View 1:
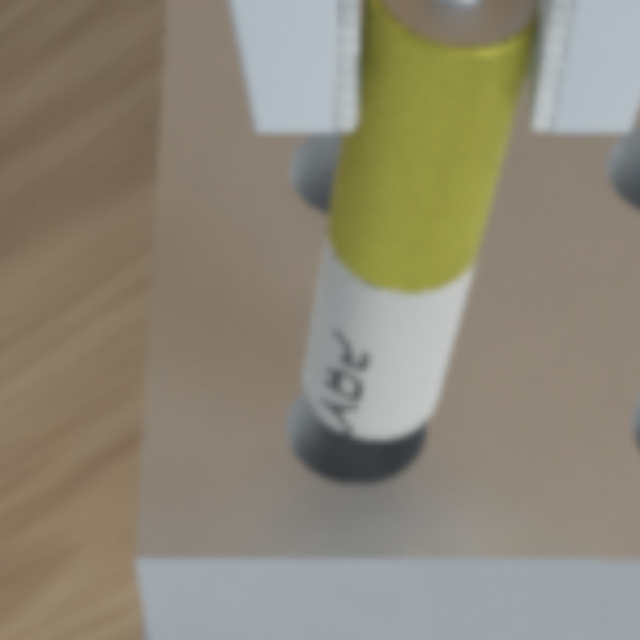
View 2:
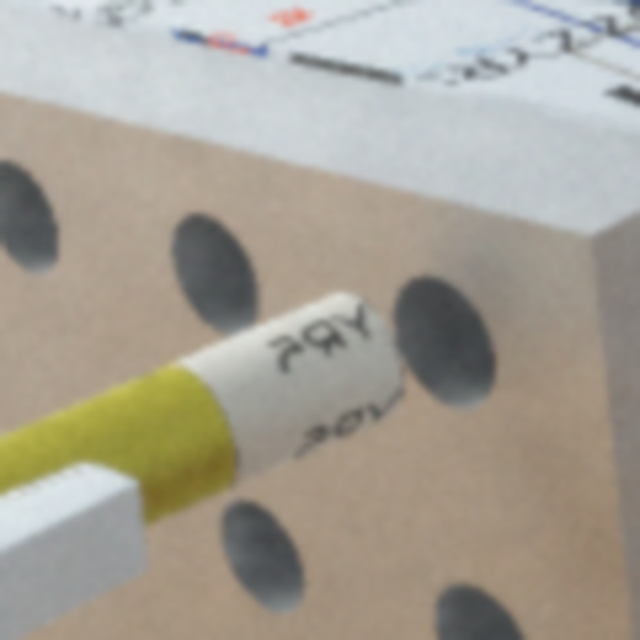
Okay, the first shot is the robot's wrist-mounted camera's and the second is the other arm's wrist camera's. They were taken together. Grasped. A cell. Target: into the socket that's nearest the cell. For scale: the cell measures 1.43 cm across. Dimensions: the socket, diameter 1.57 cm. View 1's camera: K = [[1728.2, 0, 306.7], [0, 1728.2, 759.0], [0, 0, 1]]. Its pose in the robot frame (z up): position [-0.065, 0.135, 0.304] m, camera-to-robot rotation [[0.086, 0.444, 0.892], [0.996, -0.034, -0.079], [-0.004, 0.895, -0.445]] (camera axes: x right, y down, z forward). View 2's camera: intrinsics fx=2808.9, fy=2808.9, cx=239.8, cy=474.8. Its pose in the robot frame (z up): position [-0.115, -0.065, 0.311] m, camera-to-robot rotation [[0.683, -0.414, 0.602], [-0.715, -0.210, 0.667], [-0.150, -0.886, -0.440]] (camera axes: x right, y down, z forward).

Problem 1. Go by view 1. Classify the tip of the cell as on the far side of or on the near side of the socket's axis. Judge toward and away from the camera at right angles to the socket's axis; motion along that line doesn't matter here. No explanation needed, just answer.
near side
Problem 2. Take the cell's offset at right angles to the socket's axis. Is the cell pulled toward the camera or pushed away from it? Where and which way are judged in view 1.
pulled
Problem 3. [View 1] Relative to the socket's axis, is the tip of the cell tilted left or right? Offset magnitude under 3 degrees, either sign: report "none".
left
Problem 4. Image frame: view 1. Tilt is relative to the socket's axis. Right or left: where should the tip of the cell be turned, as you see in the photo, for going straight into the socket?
right
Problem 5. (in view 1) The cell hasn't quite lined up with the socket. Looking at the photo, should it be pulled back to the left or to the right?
It should be pulled back to the left.
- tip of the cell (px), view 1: (370,386)
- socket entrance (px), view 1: (356,426)
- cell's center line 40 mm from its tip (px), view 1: (435,87)
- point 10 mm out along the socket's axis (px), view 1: (358,368)
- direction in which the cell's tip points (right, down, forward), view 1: [-0.11, 0.44, 0.89]
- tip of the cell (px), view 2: (365,354)
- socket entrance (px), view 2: (443,343)
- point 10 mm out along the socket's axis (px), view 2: (378,377)
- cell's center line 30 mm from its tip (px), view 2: (135,455)
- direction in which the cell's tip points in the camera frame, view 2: [0.81, -0.37, 0.46]
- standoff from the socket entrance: 10.3 mm
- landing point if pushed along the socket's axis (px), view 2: (433,318)
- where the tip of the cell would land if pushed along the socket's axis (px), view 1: (367,446)
